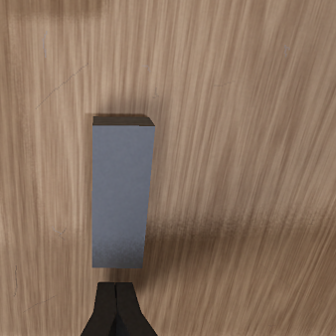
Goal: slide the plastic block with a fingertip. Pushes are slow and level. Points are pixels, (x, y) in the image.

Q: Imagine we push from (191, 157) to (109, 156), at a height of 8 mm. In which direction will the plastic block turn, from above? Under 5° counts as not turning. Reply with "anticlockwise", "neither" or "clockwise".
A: anticlockwise
